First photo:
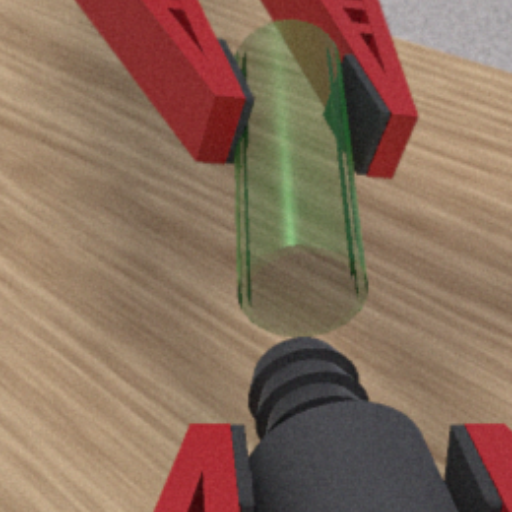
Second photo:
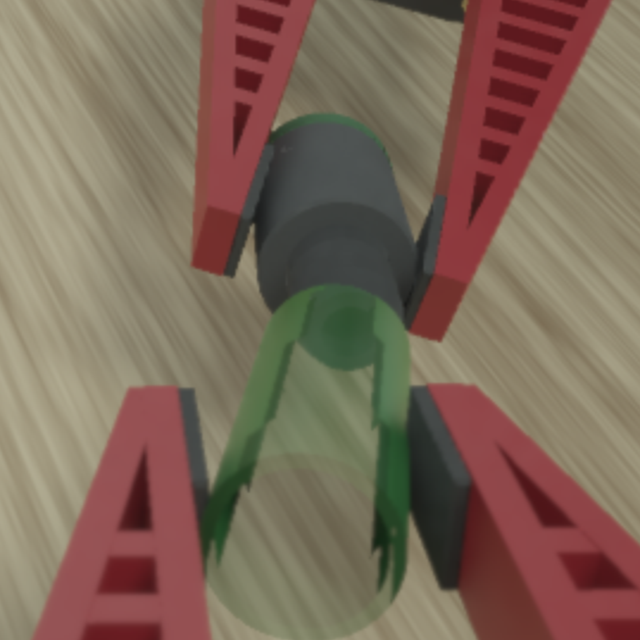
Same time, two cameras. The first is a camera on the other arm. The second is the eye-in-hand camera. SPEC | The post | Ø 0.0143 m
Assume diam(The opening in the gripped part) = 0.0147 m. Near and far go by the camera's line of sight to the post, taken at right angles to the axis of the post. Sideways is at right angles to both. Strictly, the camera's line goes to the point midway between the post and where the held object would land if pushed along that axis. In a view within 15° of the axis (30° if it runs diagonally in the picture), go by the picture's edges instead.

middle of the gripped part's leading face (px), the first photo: (302, 294)
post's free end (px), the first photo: (295, 371)
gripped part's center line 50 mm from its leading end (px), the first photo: (286, 76)
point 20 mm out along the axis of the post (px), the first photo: (261, 279)
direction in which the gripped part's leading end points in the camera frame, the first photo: [-0.02, 0.76, -0.65]
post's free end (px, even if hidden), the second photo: (349, 332)
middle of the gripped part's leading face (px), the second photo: (335, 355)
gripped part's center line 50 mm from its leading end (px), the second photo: (303, 538)
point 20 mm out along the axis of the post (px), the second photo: (365, 413)
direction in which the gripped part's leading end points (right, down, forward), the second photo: [0.21, -0.30, 0.93]
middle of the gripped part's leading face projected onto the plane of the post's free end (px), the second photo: (326, 307)
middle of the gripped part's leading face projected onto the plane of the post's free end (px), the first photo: (326, 352)

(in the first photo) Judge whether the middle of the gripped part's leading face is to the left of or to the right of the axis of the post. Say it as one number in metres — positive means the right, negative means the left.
0.0044

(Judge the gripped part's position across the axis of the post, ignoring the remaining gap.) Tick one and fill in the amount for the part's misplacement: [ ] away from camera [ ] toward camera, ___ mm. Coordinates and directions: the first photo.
Toward camera, 1.1 mm

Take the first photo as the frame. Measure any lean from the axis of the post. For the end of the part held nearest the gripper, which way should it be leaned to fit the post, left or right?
left

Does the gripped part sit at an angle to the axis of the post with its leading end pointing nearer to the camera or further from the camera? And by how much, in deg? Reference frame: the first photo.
further, 4 degrees

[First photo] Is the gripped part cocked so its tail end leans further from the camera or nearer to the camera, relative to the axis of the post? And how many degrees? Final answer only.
nearer, 4 degrees

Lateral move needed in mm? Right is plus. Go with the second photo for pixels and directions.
2.2 mm

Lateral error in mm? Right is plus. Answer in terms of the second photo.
-2.2 mm
